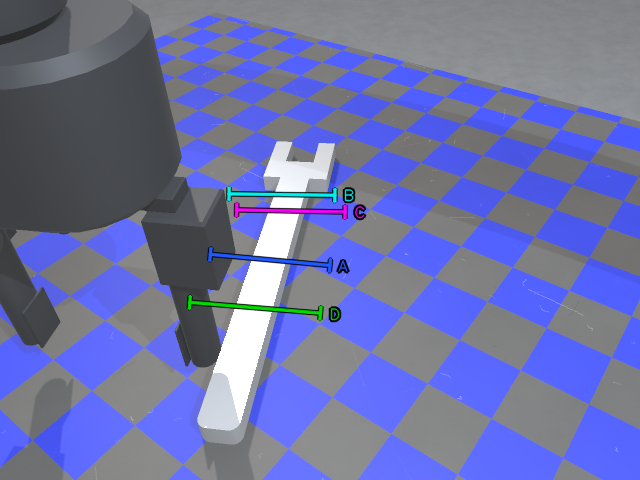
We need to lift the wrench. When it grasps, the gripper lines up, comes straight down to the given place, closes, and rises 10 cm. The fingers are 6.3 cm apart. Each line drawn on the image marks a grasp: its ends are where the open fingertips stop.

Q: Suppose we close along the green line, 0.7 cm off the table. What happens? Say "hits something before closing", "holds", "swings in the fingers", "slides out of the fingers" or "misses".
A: holds
